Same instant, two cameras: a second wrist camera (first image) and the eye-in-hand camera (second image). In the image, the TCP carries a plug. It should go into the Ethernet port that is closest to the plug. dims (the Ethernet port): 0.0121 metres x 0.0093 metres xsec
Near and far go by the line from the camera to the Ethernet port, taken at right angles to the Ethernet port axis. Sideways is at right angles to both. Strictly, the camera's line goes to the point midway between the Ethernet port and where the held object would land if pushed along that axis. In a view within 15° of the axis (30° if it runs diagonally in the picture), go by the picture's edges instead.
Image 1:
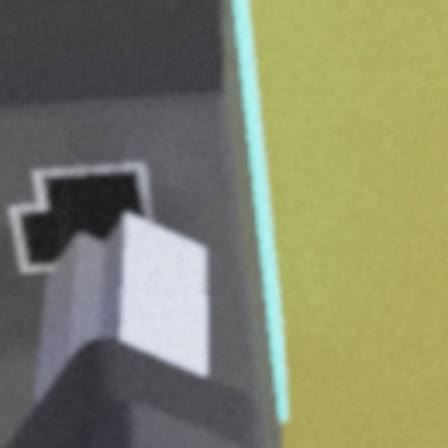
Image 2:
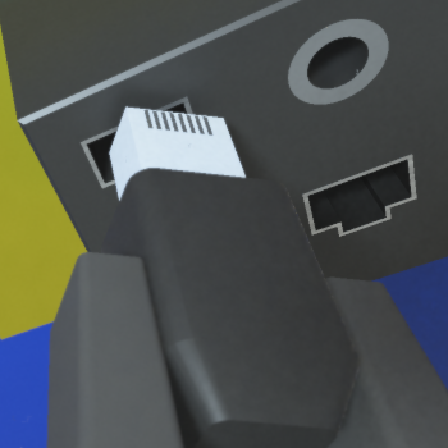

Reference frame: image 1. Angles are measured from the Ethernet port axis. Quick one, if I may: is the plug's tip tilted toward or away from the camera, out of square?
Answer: Away
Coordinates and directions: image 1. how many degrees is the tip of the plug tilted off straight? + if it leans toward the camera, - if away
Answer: -3°
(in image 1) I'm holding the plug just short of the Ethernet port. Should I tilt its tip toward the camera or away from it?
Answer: Toward the camera.
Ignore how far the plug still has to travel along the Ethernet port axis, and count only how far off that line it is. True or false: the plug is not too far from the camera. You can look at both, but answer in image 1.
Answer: False
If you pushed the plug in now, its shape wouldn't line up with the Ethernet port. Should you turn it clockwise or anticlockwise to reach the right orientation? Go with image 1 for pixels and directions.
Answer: Turn it anticlockwise.
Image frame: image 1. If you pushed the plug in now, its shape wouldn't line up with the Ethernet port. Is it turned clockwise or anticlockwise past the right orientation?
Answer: It's turned clockwise past it.
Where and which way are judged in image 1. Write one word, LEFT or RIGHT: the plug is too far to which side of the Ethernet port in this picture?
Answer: RIGHT
